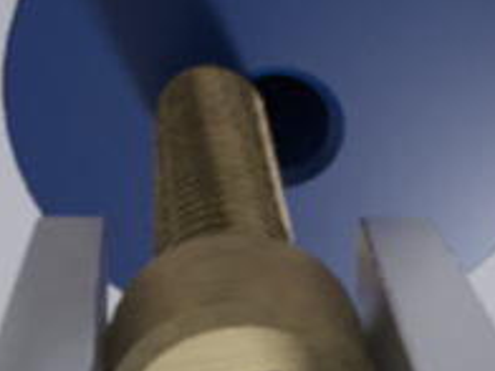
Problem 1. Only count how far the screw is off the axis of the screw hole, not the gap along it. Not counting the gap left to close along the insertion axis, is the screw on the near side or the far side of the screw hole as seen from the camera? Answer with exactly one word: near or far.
near

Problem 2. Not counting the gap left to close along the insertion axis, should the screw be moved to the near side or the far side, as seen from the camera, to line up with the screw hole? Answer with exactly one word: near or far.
far

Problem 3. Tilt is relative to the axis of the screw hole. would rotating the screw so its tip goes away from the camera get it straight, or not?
no

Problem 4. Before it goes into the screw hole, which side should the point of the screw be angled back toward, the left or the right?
It should be angled back toward the right.

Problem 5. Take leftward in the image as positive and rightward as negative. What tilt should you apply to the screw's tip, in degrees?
-2°

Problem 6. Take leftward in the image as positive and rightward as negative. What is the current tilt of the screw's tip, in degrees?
2°

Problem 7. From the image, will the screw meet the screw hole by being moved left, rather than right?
No
